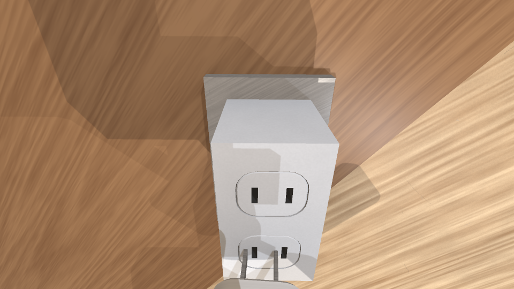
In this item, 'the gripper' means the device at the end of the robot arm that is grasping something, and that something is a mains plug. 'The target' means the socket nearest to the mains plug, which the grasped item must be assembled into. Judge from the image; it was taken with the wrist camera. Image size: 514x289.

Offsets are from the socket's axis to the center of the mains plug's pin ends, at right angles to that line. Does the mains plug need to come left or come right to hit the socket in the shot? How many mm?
Right, 4 mm

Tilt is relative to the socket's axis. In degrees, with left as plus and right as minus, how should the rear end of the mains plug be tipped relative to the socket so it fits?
-3.4°

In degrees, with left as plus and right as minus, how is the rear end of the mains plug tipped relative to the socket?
+3.4°
